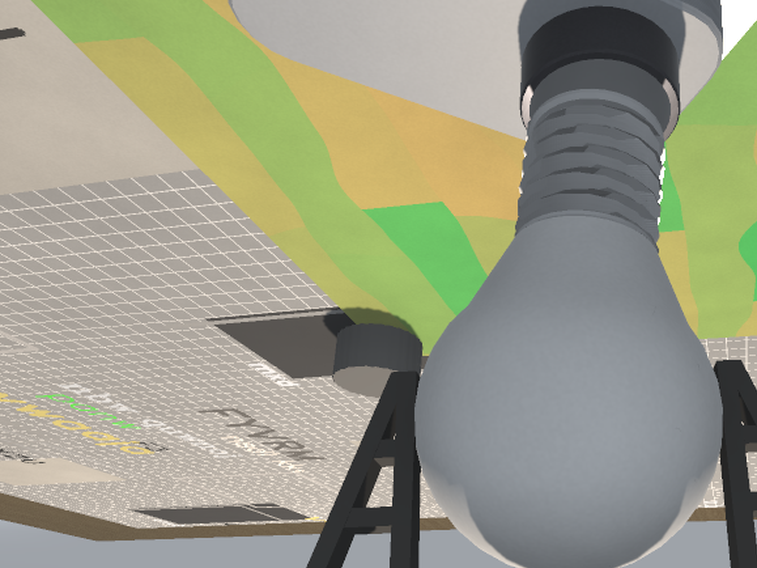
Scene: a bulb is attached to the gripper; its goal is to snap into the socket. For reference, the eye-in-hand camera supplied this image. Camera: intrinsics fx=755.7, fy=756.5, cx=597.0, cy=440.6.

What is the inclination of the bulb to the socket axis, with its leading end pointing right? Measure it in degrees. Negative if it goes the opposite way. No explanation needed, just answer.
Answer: 4

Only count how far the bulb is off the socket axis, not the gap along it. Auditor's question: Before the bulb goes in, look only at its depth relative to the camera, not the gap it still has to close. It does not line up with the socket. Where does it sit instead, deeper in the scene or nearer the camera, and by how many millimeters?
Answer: Nearer the camera, 3 mm

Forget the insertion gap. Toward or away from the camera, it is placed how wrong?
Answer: Too much toward the camera

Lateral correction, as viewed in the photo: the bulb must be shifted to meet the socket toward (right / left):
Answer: Right

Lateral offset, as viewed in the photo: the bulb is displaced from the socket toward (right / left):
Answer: Left

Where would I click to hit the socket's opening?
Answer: [600, 114]

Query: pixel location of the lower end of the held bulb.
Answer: [596, 136]

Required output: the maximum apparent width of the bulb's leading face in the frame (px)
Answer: 127 px

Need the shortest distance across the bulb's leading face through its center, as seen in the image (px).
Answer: 88 px

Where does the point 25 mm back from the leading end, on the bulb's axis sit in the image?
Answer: [585, 255]

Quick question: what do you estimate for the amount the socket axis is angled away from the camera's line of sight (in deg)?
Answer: 49°

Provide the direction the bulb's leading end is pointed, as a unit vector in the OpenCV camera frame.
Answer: [0.08, -0.95, 0.31]

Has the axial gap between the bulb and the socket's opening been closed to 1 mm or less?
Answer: no

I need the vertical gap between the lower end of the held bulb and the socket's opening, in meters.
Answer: 0.008 m

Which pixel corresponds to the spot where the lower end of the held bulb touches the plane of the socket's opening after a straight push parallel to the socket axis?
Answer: [596, 103]
